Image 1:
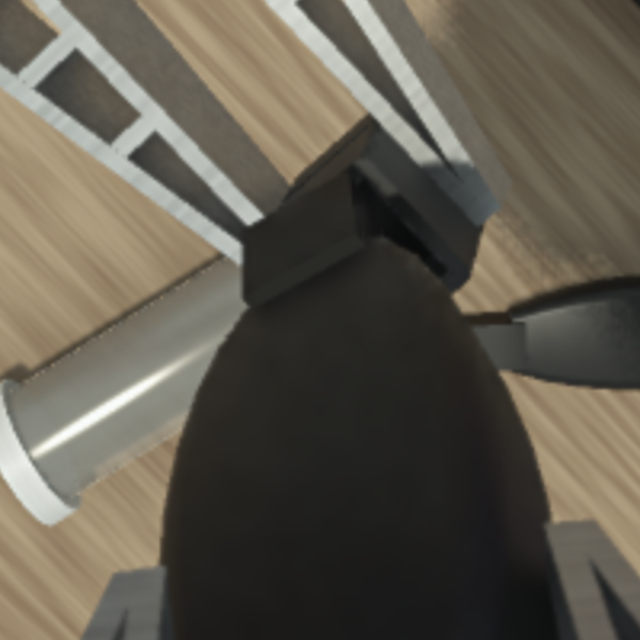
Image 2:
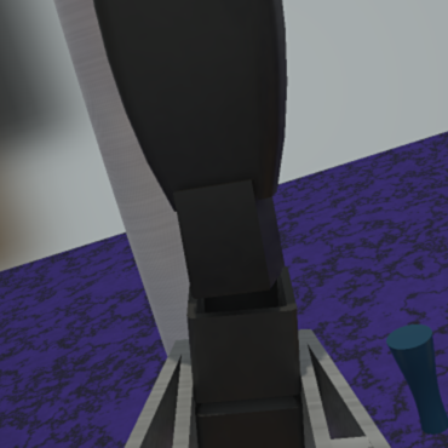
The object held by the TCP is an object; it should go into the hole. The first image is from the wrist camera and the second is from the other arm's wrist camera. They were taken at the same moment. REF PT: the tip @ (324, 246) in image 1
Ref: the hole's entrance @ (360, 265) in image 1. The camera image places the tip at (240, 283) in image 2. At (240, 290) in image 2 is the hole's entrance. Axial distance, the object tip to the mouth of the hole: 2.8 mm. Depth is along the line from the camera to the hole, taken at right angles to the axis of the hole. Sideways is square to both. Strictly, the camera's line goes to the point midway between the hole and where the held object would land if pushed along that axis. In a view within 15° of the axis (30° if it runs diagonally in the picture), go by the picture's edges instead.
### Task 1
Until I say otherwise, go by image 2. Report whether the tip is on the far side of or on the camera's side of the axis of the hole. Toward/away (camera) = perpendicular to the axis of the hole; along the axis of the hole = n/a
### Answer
camera's side

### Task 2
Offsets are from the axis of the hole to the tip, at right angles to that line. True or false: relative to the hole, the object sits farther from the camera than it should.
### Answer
False

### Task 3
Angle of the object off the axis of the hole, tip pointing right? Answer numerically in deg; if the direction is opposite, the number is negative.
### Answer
+6

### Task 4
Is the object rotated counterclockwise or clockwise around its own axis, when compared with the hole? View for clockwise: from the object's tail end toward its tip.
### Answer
clockwise

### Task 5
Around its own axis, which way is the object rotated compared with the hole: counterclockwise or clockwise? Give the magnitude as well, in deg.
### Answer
clockwise, 14°

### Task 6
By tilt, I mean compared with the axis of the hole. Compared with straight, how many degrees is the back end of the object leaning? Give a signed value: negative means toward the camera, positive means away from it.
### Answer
+11°

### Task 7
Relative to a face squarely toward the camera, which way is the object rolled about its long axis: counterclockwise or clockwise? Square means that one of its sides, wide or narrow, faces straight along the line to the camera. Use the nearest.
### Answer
clockwise

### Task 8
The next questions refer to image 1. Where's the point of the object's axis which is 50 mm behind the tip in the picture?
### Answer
(355, 556)

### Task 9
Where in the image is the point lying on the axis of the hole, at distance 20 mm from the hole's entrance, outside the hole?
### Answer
(323, 352)

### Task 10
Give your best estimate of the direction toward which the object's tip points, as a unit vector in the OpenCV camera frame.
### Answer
[-0.06, -0.25, 0.97]

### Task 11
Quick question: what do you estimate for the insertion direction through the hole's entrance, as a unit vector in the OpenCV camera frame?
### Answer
[0.15, -0.19, 0.97]

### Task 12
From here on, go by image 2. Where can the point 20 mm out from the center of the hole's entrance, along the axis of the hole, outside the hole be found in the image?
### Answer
(231, 157)

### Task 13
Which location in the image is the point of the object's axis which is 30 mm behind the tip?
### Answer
(202, 72)

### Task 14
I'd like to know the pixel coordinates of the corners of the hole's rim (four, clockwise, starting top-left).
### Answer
(202, 276), (276, 270), (283, 304), (200, 311)

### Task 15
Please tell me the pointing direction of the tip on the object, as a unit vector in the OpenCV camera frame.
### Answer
[0.18, 0.98, -0.01]

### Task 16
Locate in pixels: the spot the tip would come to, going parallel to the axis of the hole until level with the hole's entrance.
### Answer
(242, 302)

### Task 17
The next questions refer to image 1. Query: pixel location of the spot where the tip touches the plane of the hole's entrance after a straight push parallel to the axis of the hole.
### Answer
(330, 235)

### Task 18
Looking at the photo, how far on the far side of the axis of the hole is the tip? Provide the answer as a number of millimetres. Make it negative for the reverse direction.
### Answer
-1.4

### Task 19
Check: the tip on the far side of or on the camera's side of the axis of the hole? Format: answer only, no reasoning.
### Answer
camera's side
